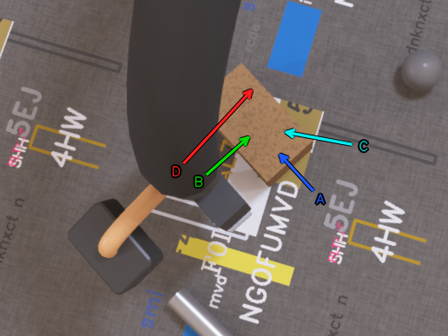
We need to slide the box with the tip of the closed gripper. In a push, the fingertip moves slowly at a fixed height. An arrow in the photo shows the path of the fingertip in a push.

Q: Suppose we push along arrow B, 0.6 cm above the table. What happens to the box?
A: It slides along with almost no turn.
